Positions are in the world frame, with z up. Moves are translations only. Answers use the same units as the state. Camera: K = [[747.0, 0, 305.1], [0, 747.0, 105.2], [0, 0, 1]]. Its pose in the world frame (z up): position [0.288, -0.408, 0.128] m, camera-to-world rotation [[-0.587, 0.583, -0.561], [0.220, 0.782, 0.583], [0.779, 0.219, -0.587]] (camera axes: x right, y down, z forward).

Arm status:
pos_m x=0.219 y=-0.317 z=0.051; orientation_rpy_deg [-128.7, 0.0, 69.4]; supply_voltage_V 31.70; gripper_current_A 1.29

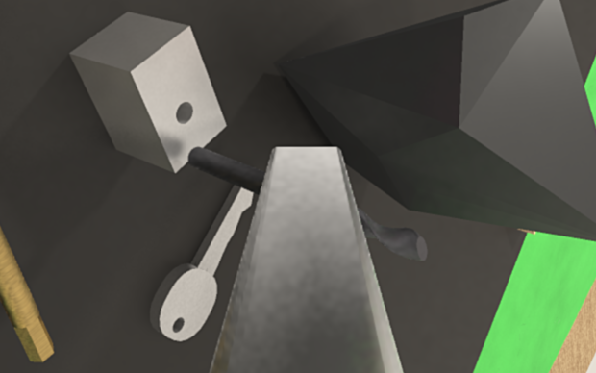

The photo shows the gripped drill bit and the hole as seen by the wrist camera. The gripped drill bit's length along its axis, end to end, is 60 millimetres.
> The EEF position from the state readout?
x=0.219 y=-0.317 z=0.051

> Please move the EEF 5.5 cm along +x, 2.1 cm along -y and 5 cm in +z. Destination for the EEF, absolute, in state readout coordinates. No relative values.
x=0.274 y=-0.338 z=0.101

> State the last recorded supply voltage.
31.70 V

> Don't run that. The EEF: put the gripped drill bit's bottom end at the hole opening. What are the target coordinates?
x=0.216 y=-0.325 z=0.048
